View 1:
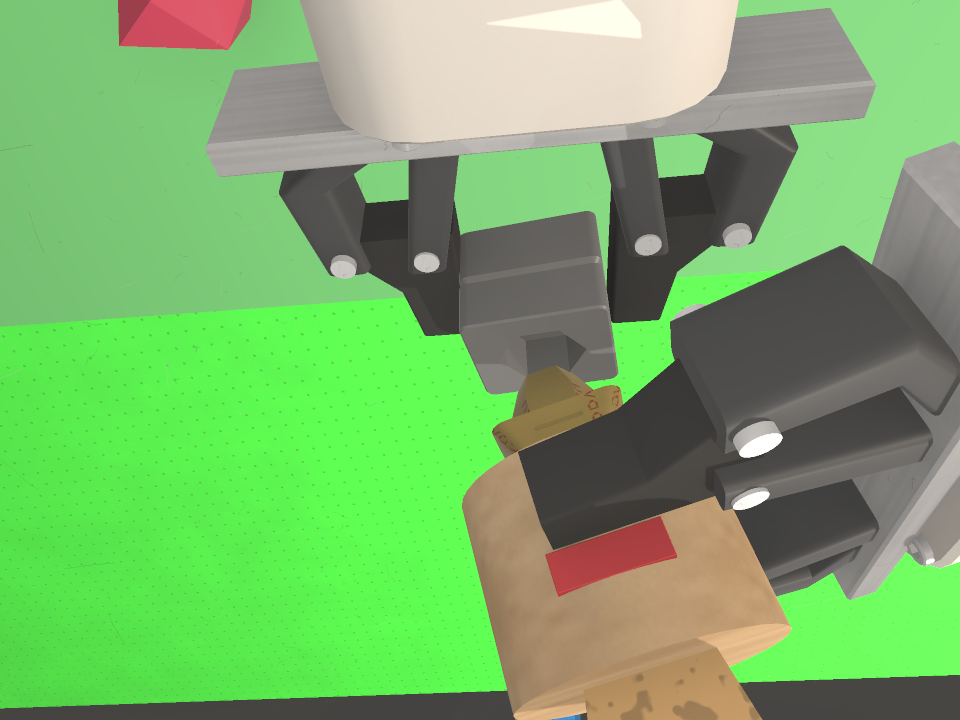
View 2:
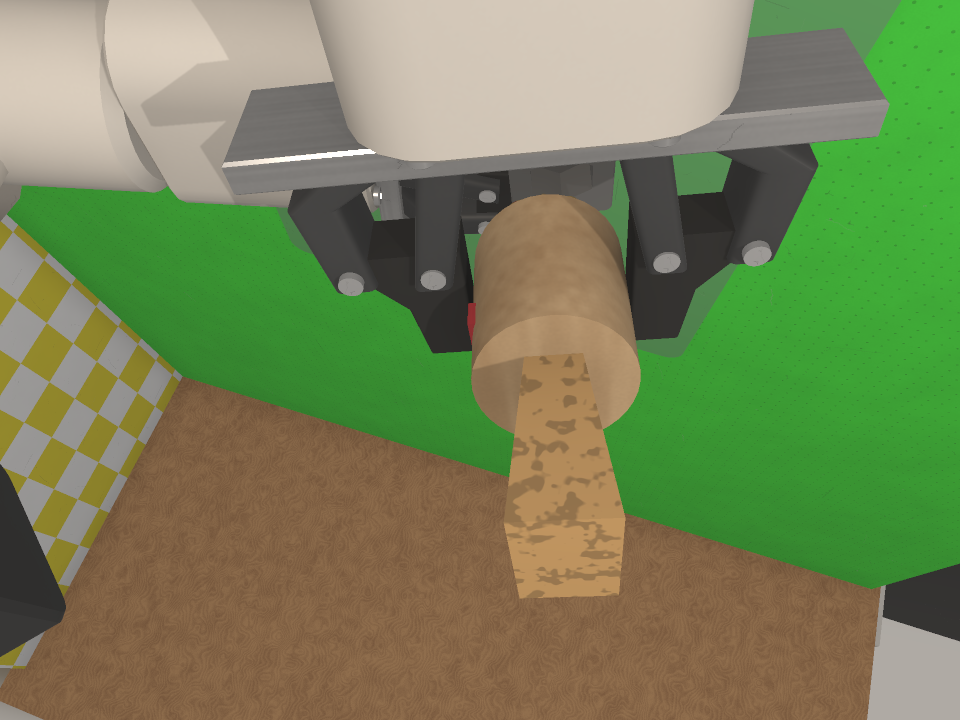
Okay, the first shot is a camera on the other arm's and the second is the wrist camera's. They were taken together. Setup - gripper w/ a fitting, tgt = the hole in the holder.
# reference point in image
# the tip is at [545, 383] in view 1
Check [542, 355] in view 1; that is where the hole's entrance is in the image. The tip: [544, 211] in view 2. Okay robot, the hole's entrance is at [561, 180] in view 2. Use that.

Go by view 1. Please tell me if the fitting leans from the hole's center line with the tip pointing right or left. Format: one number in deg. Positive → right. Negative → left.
-13
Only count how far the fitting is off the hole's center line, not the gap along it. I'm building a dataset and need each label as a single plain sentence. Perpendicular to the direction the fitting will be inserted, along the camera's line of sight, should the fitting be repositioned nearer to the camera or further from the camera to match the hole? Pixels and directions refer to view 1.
It should be repositioned further from the camera.
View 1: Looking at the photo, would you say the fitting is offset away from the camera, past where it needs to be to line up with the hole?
No
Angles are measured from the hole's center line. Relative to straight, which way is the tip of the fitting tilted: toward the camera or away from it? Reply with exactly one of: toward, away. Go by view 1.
away
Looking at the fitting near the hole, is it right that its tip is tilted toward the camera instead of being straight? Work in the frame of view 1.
No
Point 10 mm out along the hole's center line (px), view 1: [546, 402]
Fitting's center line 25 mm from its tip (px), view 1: [592, 514]
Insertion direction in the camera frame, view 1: [-0.02, -0.84, 0.55]
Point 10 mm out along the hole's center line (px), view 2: [564, 215]
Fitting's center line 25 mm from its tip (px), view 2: [549, 291]
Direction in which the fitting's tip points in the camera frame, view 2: [0.01, -0.78, 0.62]
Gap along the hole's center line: 8.9 mm
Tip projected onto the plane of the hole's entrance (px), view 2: [542, 179]
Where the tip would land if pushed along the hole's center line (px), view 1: [542, 341]
